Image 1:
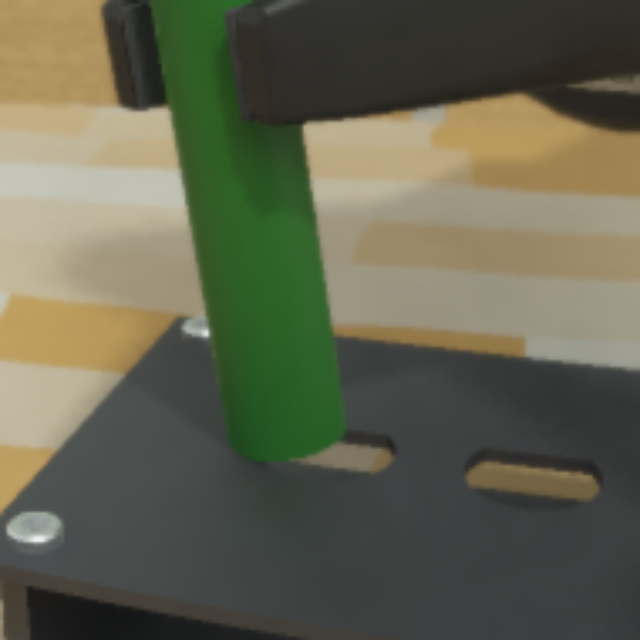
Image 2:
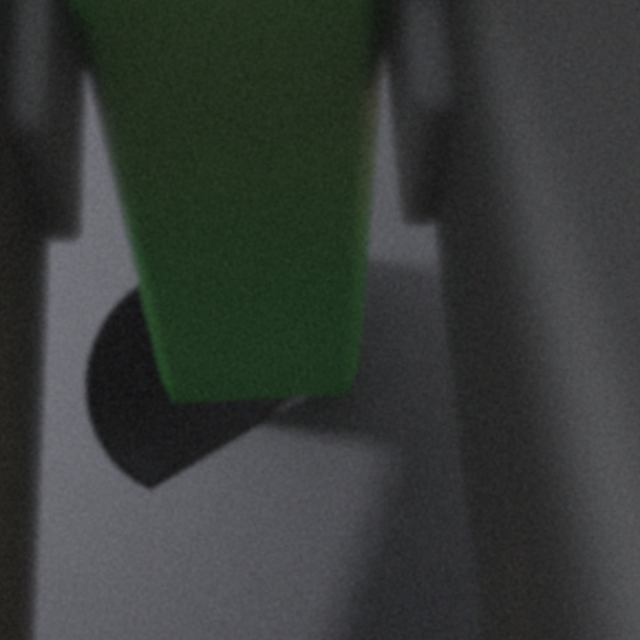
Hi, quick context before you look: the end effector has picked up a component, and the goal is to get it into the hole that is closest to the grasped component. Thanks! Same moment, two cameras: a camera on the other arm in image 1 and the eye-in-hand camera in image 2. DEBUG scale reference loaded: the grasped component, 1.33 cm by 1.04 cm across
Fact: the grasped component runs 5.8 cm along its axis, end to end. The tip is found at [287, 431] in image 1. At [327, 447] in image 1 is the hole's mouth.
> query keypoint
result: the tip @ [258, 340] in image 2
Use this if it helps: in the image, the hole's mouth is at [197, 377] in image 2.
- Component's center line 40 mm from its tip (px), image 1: [231, 84]
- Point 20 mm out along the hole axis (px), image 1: [332, 279]
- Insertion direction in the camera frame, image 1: [0.01, 0.95, 0.31]
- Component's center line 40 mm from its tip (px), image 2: [233, 27]
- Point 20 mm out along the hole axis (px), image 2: [137, 303]
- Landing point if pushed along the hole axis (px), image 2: [260, 344]
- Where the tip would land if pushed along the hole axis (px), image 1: [287, 440]

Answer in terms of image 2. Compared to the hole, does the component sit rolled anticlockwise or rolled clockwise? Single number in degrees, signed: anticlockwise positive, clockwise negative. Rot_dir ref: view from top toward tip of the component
-26

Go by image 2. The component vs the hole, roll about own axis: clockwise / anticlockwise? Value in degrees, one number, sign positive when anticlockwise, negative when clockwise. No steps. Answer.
-26

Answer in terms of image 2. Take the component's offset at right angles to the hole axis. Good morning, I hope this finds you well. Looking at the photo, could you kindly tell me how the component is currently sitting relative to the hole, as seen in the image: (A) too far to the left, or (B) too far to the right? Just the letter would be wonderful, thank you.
B

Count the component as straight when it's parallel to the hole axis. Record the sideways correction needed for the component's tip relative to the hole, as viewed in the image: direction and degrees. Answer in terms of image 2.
Right, 6°

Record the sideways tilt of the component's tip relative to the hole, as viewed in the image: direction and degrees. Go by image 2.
Left, 6°

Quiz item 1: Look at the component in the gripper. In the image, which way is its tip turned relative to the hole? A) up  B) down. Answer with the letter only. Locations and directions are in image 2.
B

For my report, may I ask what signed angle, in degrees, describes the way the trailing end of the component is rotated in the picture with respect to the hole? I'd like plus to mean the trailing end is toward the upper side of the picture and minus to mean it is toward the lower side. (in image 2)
+7°

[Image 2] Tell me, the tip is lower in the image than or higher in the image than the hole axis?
Higher

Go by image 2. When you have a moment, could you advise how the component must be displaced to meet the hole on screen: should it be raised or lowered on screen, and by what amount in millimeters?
Lowered, 2 mm
